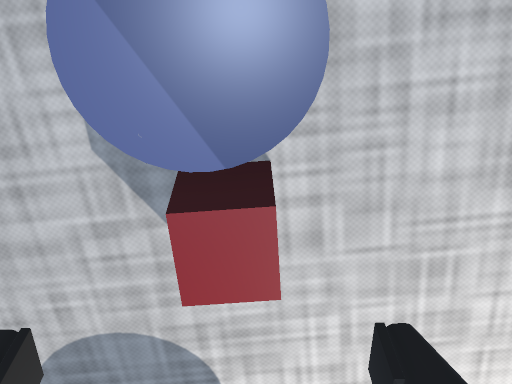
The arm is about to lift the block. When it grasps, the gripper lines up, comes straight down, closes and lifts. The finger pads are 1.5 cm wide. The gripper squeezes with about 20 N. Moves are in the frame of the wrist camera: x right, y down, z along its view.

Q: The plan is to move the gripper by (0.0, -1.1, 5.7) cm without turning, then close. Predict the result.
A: The fingers miss it, and close on air.
